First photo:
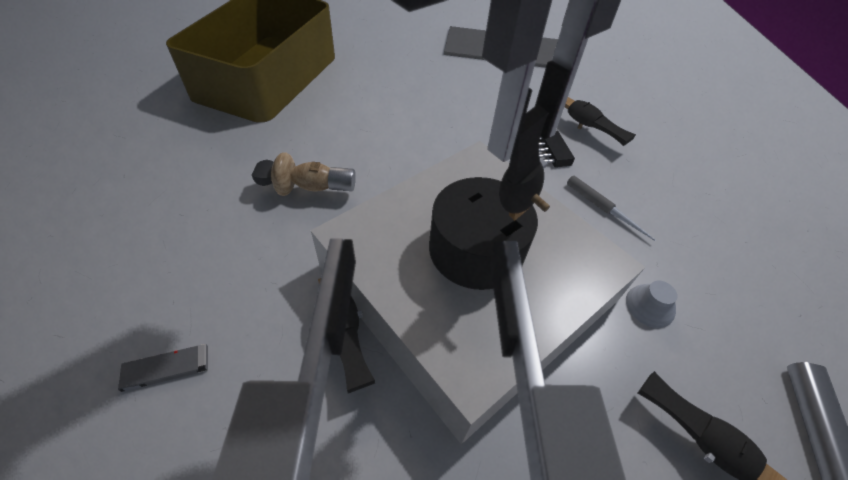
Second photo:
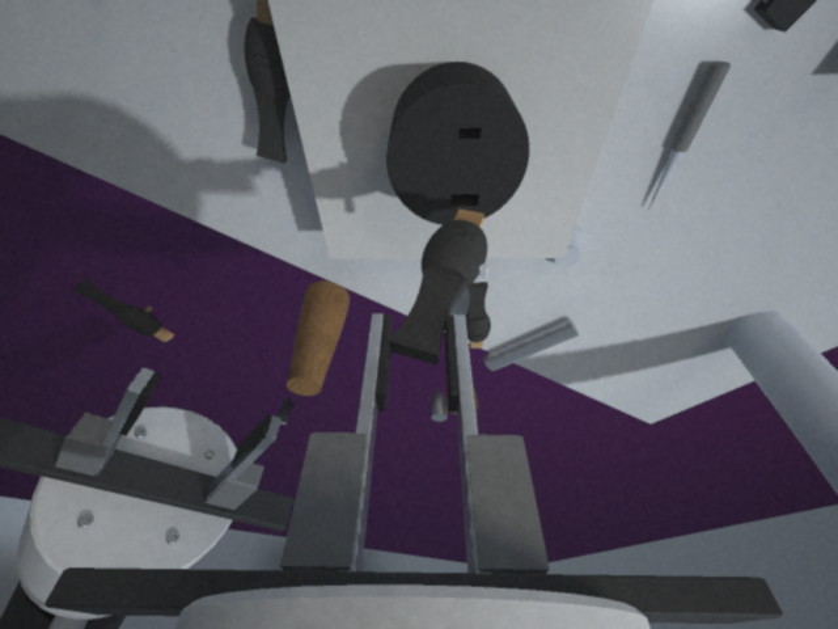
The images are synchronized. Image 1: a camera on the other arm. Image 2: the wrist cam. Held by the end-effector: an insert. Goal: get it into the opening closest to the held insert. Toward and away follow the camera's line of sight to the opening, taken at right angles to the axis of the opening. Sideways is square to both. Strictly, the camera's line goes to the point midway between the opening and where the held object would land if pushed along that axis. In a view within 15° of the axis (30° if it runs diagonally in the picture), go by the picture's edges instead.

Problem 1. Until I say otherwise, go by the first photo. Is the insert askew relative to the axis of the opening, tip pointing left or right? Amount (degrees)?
right, 6°
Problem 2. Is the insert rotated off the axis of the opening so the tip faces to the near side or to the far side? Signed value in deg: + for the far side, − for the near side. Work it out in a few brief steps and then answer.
Tip at (519, 212)
50 mm back along its center line: (523, 162)
If it were straight, that would be at (542, 142)
The difference has a component of 20.7 px to the near side
At about 1.37 px/mm, that's 20.7 / 1.37 = 15.1 mm
Its back end leans asin(15.1 / 50) = 18° that way, so its tip points to the far side
Answer: +18
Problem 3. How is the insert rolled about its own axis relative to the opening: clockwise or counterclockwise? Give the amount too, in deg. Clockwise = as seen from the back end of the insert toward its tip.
clockwise, 1°
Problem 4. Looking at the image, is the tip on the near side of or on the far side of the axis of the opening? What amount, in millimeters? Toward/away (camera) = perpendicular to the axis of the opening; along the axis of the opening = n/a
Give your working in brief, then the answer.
The first photo: tip at (519, 212), opening at (511, 228)
The second photo: tip at (471, 215), opening at (464, 200)
Let g be the gap along the axis, d the offset away from the first photo's camera, and s the offset to the right in the first photo
s ≈ 1.4 mm
In the first photo it looks 10.0 mm out along the axis: 0.66 g + 0.75 d = 10.0
In the second photo it looks 2.1 mm across the axis (right is positive): 0.95 d + 0.3 s = 2.1
Solving: g = 13.1 mm, d = 1.8 mm
Answer: far side, 1.8 mm
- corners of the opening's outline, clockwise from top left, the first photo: (499, 230), (515, 219), (522, 226), (507, 236)
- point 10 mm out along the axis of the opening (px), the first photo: (515, 217)
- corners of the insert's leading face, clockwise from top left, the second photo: (460, 209), (483, 213), (482, 221), (459, 216)
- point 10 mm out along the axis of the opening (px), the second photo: (466, 211)
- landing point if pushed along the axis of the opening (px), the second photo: (468, 200)
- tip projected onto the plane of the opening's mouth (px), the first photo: (514, 226)
